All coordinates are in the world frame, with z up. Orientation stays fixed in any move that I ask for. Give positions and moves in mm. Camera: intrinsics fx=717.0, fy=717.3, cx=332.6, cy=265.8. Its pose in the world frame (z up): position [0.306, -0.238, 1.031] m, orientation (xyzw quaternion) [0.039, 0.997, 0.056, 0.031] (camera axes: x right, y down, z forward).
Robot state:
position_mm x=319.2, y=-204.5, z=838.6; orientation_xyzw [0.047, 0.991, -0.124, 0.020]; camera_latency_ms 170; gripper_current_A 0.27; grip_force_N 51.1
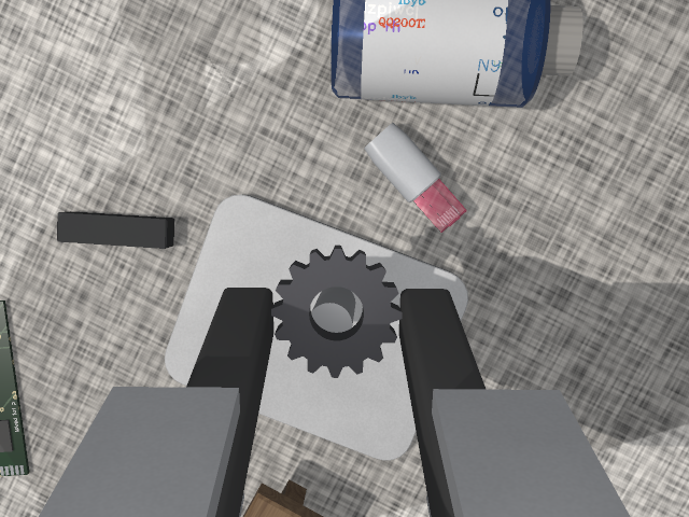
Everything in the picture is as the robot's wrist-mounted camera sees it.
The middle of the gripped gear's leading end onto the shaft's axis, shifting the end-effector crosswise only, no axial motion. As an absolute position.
x=322.9, y=-195.9, z=838.6
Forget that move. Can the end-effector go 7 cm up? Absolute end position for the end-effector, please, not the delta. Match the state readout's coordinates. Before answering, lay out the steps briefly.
Now at x=319.2, y=-204.5, z=838.6
Move by x=0.0, y=0.0, z=70.0
x: 319.2 + 0.0 = 319.2
y: -204.5 + 0.0 = -204.5
z: 838.6 + 70.0 = 908.6
=> x=319.2, y=-204.5, z=908.6
